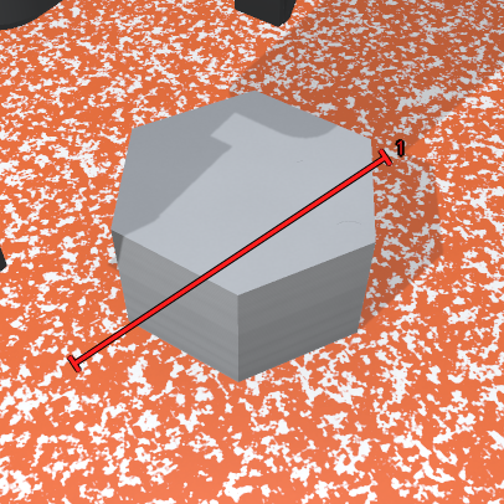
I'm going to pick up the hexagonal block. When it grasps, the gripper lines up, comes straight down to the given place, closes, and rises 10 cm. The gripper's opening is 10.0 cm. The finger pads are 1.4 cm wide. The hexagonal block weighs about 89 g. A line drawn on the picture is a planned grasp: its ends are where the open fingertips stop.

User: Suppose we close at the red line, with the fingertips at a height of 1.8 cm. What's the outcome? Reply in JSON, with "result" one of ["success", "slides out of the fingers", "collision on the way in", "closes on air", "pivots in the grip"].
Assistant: {"result": "success"}
